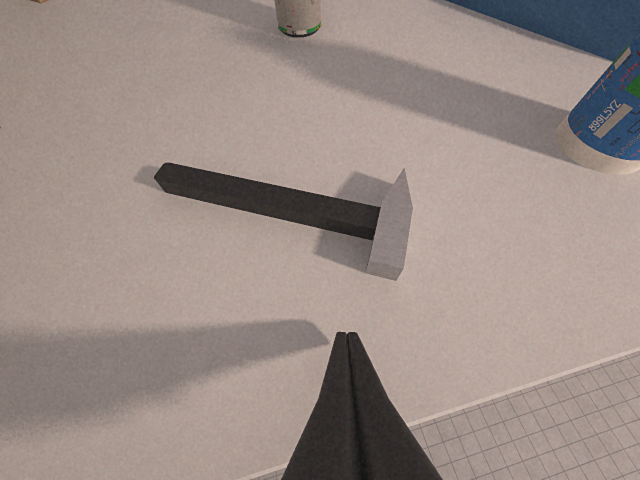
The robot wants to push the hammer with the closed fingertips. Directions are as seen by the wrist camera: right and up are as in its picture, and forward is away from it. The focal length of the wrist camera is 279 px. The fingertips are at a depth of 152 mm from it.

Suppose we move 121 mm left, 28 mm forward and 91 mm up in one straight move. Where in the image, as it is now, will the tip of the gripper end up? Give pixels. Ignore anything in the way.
(154, 183)

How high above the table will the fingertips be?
34 mm

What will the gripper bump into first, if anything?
Nothing
